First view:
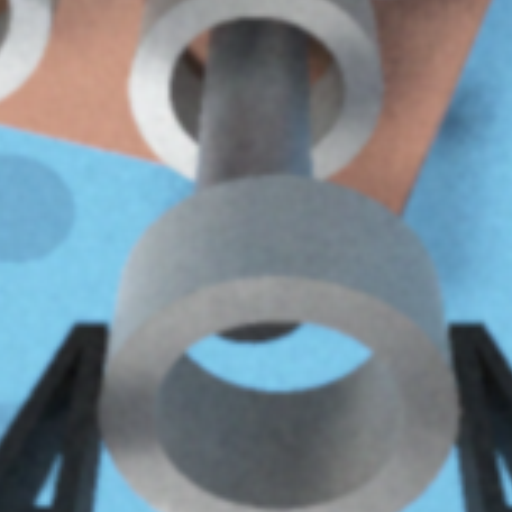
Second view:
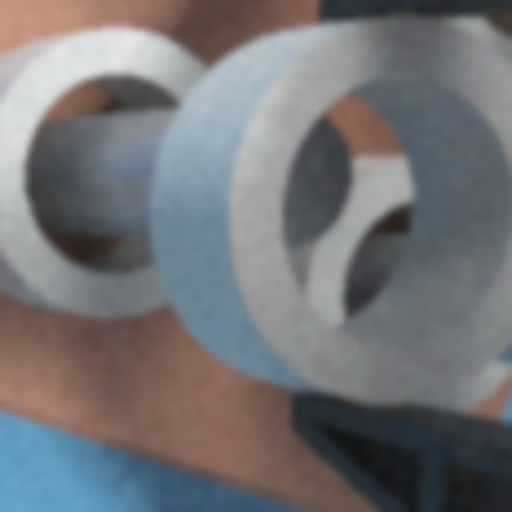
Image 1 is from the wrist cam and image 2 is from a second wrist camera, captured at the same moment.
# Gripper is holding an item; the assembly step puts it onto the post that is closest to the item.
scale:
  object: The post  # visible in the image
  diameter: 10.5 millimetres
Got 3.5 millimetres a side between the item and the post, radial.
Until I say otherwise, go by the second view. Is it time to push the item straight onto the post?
Yes. It's lined up and straight, so slide it straight on.

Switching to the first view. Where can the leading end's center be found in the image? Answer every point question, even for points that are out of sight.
[279, 304]

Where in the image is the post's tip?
[251, 293]

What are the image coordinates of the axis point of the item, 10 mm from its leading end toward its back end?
[278, 417]

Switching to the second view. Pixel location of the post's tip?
[289, 176]

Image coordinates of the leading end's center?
[306, 208]

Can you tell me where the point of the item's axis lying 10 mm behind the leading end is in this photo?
[400, 212]

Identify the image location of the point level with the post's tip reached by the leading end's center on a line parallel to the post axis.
[293, 208]

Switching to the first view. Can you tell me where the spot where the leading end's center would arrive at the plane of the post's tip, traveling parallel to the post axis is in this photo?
[279, 288]
